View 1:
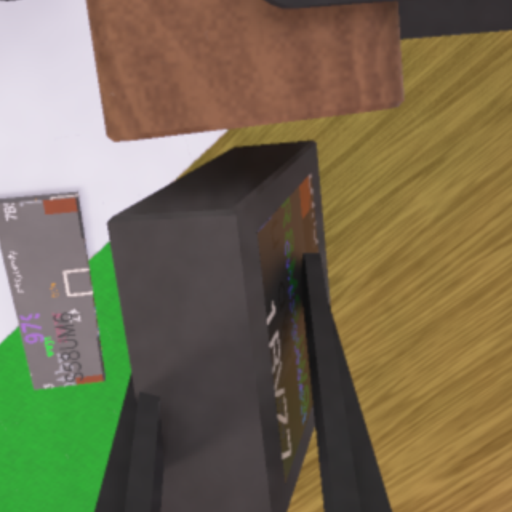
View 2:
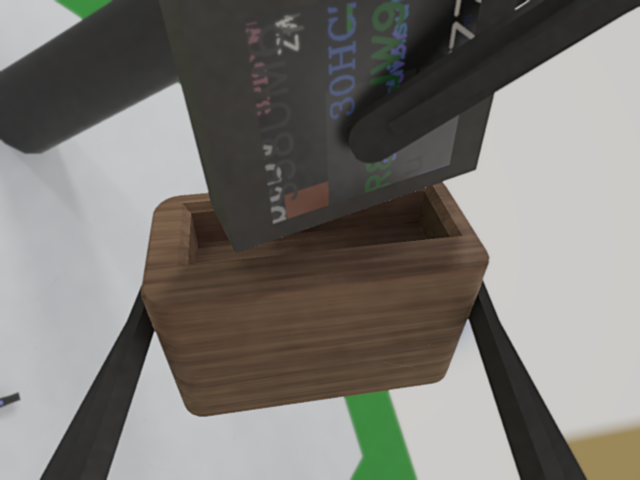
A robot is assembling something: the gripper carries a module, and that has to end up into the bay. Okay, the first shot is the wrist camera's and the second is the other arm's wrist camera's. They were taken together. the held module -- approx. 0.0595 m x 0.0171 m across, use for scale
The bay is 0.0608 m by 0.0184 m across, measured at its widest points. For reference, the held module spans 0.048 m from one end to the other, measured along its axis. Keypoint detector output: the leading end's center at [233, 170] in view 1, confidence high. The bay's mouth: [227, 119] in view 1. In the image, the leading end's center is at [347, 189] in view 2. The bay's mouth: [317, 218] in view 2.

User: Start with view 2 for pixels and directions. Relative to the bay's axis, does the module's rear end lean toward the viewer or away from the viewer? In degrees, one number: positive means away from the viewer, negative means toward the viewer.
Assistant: -0.6
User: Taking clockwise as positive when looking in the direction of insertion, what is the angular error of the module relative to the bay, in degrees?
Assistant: -16.3°
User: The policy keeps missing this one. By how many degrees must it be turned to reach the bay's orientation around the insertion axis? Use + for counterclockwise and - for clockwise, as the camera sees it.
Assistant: -16.3°
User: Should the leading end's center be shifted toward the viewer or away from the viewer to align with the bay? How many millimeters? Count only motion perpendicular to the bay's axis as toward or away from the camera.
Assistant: Toward, 1 mm
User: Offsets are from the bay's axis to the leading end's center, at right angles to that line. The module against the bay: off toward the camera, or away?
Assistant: away
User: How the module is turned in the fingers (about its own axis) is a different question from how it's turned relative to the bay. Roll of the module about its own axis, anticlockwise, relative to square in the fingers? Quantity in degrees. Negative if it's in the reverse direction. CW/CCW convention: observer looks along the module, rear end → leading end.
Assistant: +15.5
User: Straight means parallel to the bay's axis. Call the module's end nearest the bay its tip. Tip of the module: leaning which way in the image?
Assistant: Right
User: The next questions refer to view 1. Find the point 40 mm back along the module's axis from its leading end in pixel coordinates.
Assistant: [259, 396]
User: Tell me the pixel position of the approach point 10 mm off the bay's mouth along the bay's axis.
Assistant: [234, 178]
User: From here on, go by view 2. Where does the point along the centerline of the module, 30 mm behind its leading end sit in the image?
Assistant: [348, 58]
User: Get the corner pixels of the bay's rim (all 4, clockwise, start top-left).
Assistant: [189, 207], [425, 185], [451, 231], [186, 259]
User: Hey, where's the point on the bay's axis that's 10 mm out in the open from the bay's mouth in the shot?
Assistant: [317, 184]
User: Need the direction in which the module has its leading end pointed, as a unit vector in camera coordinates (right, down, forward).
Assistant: [0.05, 0.72, 0.69]
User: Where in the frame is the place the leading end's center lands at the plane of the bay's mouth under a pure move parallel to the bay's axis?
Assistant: [345, 216]
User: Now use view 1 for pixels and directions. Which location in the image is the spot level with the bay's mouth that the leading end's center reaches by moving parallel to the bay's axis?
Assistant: [227, 120]
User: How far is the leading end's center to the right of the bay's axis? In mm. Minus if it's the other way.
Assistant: 0
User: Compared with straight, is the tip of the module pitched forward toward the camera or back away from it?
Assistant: The tip is pitched forward toward the camera.
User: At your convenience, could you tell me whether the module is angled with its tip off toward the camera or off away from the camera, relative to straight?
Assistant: Toward
